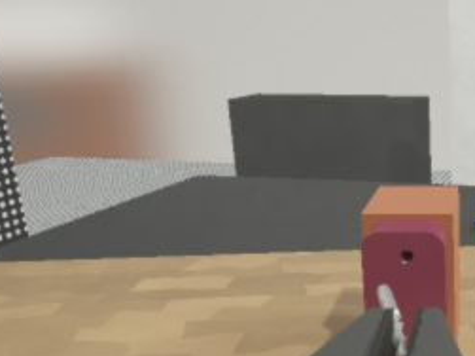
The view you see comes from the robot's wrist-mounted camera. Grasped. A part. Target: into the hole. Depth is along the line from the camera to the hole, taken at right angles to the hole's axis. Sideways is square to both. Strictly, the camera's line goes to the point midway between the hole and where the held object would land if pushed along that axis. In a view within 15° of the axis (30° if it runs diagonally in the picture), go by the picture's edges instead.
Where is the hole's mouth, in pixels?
[406, 256]
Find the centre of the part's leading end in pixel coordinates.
[383, 290]
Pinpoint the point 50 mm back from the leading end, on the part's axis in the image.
[404, 352]
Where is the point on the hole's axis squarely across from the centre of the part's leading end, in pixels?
[395, 288]
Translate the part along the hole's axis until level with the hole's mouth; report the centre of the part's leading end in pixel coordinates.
[396, 258]
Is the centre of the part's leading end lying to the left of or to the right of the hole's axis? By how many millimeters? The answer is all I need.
Left, 3.1 mm
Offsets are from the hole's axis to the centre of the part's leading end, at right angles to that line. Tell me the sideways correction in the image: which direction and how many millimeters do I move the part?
Right, 3.1 mm
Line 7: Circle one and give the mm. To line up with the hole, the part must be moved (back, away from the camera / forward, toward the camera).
Forward, toward the camera, 2.1 mm
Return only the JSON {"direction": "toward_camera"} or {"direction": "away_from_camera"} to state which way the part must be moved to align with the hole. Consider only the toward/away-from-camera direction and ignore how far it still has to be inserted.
{"direction": "toward_camera"}
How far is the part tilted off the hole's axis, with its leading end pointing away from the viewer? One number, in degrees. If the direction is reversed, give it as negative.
10
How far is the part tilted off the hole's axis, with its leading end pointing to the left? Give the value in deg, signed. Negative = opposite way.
12
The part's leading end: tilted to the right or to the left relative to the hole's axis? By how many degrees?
Left, 12°
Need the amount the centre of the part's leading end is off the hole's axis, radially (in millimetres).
3.8 mm
